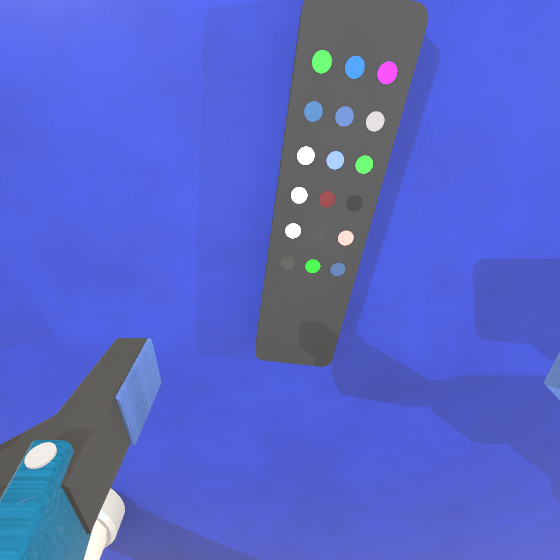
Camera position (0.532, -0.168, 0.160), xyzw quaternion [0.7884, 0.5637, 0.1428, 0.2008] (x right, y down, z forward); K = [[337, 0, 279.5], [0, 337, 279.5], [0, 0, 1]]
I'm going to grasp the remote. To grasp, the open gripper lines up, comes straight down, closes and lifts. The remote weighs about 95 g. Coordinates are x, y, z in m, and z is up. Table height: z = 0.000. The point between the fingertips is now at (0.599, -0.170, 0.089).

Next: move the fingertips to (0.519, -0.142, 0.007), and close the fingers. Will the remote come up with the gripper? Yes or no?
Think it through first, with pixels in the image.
Open fingertips: (188, 29) and (486, 29)
Their height above the table: 0.007 m
Way in: clear.
The fingers overlap it by 0.010 m from their tips.
Width at the pads: 0.043 m
Once gripped, the pads press on it head-on.
Weight: about 95 g
Center of mass: (319, 219), 0.073 m horizontally from the middle of where it's gripped
The pads can hold that.
Answer: Yes
